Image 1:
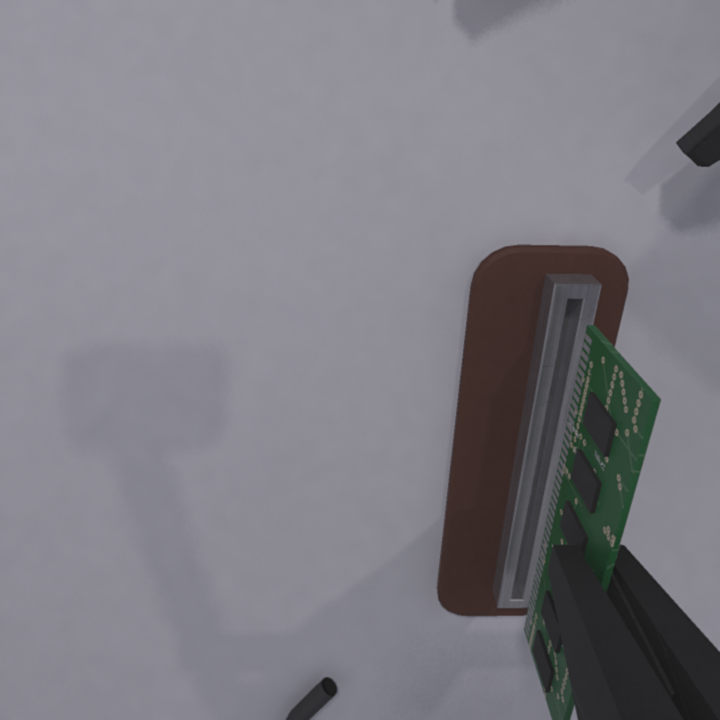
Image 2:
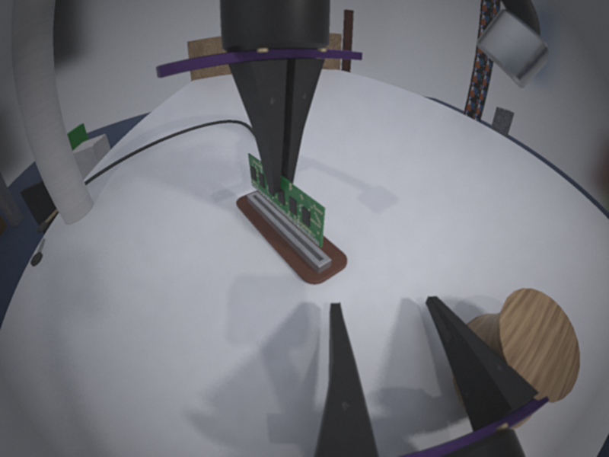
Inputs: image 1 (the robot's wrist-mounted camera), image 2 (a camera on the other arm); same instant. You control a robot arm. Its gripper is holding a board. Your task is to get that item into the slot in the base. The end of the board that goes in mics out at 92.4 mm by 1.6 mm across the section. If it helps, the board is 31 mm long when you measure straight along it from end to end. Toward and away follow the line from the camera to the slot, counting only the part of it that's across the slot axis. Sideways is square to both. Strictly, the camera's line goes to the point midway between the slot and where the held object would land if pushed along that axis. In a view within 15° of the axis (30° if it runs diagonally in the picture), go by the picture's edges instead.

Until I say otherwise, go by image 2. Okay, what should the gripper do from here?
It's lined up and straight, so slide it straight in.
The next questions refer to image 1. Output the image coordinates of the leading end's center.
[553, 497]
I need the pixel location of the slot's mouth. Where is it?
[542, 469]
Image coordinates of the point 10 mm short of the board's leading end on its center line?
[567, 526]
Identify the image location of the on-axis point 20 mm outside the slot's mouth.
[568, 523]
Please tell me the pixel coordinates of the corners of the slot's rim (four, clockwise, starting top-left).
[567, 301], [583, 301], [523, 598], [511, 598]
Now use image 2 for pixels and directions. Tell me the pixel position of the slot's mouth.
[282, 222]
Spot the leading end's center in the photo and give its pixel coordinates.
[281, 211]
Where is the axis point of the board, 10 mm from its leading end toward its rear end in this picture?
[280, 200]
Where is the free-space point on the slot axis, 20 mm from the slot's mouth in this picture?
[280, 200]
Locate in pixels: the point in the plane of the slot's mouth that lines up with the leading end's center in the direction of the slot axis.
[281, 221]
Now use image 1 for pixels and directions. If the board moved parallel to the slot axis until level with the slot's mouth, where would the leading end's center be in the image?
[542, 471]
